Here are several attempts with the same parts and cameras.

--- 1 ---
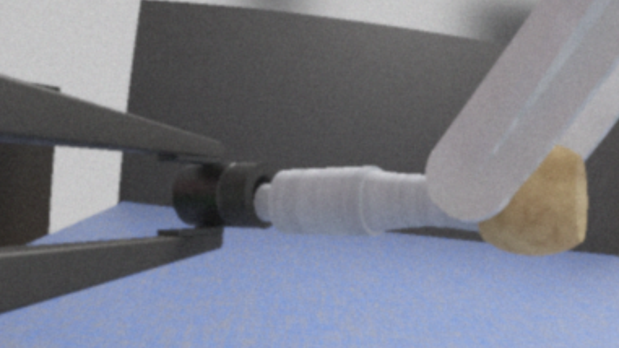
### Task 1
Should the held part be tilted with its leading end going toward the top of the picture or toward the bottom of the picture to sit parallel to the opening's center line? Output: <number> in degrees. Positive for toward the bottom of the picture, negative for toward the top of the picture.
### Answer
-1
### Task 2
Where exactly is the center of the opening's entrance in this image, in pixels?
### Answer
(265, 195)
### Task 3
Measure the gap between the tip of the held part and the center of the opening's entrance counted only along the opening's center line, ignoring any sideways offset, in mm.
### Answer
0.2 mm

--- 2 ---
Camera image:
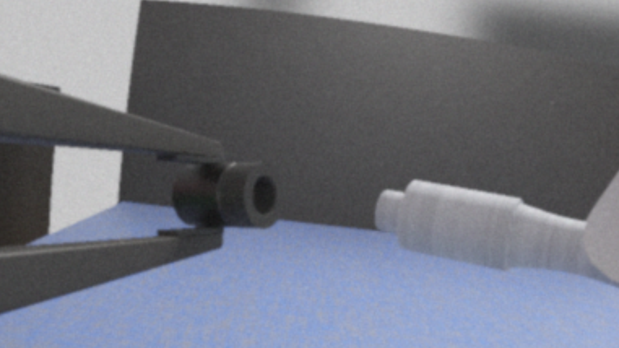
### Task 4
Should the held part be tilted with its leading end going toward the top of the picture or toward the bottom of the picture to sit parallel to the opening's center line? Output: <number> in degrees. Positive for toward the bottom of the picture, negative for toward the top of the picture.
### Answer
10
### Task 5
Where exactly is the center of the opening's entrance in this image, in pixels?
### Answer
(265, 195)
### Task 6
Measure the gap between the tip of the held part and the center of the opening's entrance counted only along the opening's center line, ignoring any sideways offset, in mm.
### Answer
29.3 mm

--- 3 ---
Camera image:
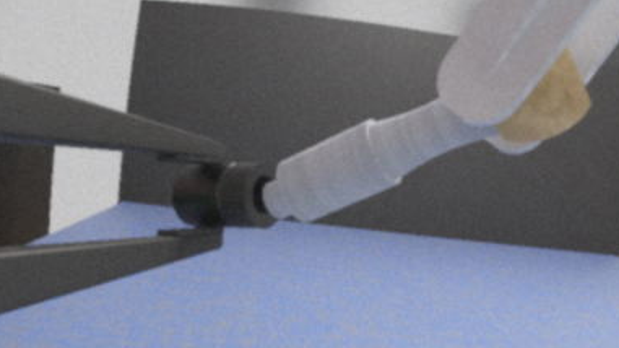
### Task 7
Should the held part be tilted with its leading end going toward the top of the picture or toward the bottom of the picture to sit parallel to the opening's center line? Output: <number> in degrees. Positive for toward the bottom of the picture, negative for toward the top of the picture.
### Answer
-21
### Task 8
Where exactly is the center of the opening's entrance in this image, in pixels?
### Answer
(265, 195)
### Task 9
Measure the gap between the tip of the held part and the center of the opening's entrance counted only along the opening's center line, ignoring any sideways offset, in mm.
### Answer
4.2 mm
